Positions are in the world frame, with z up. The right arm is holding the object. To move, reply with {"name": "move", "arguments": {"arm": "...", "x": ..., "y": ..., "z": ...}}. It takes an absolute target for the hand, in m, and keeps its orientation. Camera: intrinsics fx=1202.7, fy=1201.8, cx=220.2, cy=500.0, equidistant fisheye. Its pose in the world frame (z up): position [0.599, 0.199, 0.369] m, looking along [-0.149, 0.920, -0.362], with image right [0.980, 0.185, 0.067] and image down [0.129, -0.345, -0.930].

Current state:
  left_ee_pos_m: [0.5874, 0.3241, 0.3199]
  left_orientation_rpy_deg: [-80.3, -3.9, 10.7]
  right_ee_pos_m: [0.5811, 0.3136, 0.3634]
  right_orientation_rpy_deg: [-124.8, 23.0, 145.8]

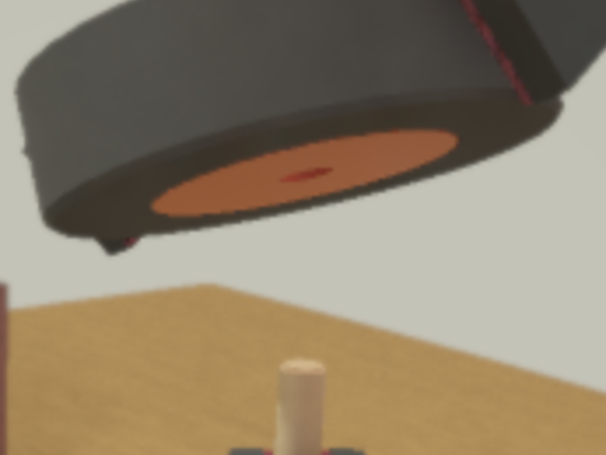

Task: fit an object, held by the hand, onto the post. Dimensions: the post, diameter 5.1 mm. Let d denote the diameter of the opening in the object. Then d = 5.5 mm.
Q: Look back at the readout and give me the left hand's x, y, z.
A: [0.5874, 0.3241, 0.3199]
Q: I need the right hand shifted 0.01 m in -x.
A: {"name": "move", "arguments": {"arm": "right", "x": 0.5711, "y": 0.3136, "z": 0.3634}}
